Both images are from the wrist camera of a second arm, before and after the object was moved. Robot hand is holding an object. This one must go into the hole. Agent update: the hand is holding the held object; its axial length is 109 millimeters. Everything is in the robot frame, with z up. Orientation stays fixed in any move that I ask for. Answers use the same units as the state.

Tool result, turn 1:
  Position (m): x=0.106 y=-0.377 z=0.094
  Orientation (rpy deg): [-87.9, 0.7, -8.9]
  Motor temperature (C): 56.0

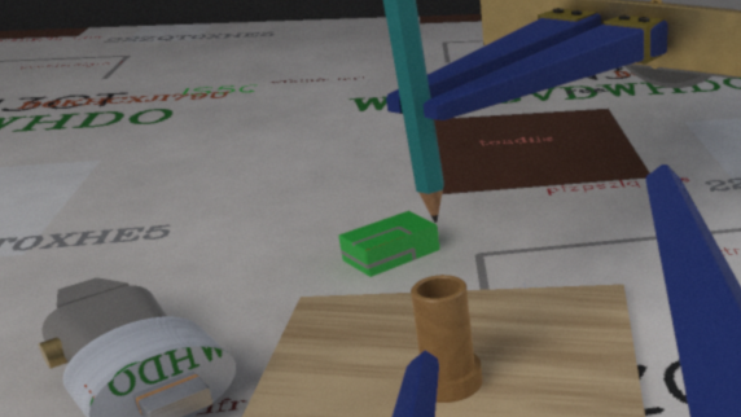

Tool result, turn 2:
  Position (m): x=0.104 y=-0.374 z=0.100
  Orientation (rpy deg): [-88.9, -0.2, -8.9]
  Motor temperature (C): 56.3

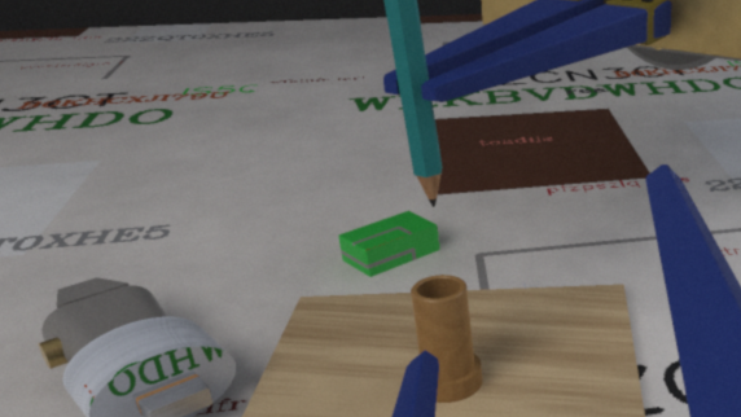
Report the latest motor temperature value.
56.3 C
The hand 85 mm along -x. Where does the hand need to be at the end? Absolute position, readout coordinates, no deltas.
x=0.019 y=-0.374 z=0.100
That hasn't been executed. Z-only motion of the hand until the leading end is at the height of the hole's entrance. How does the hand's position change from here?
x=0.000 y=0.000 z=-0.026
